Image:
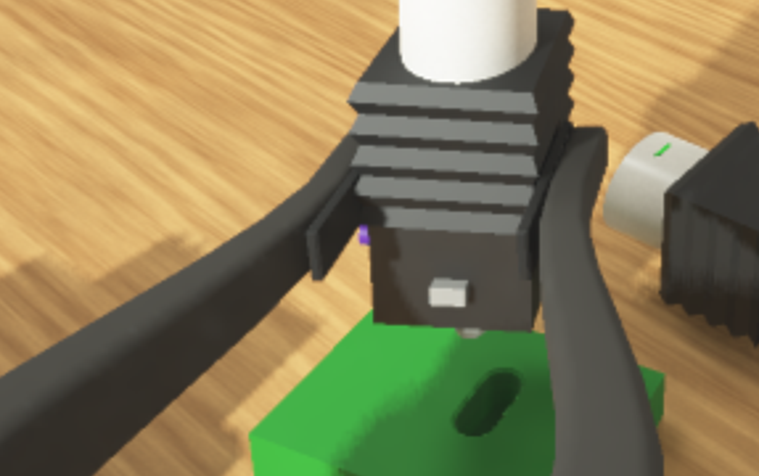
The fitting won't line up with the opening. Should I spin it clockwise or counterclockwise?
Spin it 18° clockwise.
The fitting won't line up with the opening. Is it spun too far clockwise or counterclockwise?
It's spun 18° too far counterclockwise.
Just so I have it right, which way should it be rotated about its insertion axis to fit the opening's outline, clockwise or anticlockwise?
Clockwise
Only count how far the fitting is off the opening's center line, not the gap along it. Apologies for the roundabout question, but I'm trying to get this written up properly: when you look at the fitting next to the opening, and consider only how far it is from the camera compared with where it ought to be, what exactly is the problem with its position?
It's too far from the camera
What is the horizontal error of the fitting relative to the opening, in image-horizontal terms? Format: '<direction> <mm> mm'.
left 1.7 mm
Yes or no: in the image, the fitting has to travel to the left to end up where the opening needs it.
No
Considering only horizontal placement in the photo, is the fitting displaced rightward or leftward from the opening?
It's displaced leftward.
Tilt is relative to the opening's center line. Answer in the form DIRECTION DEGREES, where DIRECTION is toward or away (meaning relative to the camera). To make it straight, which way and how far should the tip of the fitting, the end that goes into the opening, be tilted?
away 3
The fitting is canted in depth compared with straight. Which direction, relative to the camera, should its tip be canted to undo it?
Away from the camera
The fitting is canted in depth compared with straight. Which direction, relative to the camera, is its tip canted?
Toward the camera
